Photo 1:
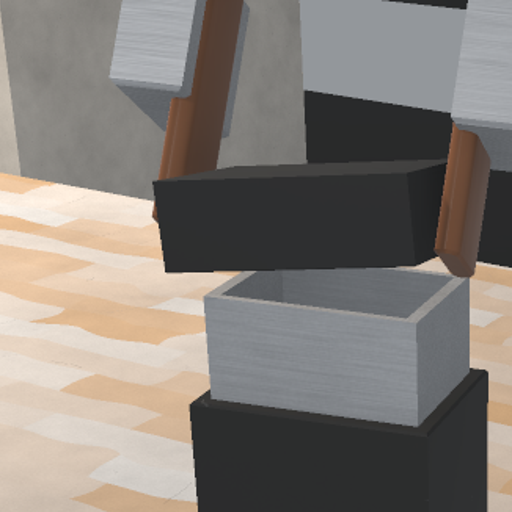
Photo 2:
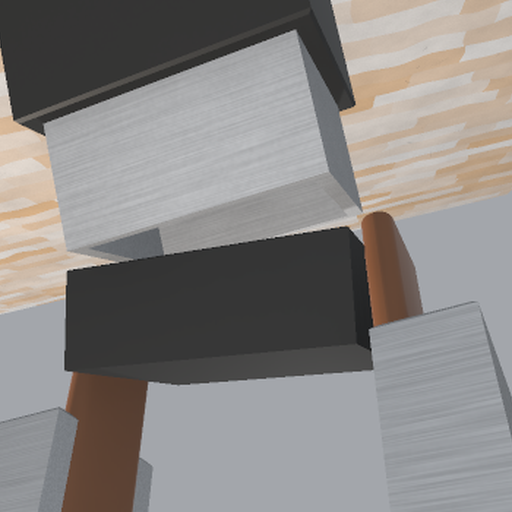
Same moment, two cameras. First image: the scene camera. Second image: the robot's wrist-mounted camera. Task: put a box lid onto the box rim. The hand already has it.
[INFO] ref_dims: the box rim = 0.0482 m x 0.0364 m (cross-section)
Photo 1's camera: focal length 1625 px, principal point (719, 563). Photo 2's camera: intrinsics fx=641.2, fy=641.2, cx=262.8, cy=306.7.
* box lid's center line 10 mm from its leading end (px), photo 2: (245, 324)
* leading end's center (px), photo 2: (243, 276)
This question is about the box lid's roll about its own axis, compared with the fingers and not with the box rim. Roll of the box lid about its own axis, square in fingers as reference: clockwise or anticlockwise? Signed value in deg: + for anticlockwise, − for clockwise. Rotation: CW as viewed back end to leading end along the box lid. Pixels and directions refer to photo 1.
-1.9
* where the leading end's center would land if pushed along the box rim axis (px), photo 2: (235, 236)
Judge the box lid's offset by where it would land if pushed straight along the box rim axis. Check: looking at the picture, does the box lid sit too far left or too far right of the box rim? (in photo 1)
Too far left
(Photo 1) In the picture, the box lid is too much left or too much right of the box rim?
Too much left
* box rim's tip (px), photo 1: (341, 285)
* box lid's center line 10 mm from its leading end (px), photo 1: (319, 211)
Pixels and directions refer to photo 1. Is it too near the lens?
Yes
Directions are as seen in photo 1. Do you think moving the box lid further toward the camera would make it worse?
Yes
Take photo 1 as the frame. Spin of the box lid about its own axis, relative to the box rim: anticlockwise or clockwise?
anticlockwise
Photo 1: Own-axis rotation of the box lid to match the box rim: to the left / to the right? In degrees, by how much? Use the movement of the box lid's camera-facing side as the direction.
left, 3.3°
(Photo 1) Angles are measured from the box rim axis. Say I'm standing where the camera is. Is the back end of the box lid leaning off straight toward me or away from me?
Away
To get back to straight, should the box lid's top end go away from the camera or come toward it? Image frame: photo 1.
Toward
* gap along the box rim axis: 8.2 mm
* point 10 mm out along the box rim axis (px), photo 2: (238, 280)
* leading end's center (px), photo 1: (324, 257)
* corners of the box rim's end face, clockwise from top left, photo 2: (66, 251), (329, 171), (363, 213), (159, 270)
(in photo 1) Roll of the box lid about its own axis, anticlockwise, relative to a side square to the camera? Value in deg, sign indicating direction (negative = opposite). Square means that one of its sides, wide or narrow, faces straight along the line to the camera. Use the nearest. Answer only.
-20.5
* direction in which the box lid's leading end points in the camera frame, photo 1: [0.04, 0.95, 0.30]
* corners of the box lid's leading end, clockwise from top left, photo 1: (165, 273), (244, 249), (469, 242), (415, 267)
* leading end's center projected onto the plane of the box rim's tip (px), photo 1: (326, 293)
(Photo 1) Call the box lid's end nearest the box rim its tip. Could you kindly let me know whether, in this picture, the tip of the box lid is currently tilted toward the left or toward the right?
The tip is tilted toward the right.
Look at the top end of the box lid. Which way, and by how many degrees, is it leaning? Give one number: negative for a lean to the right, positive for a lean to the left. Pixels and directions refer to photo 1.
+4.1°
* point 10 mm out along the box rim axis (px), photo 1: (339, 242)
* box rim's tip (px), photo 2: (227, 230)
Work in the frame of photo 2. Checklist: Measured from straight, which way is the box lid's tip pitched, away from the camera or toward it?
The tip is pitched 5.4° away from the camera.
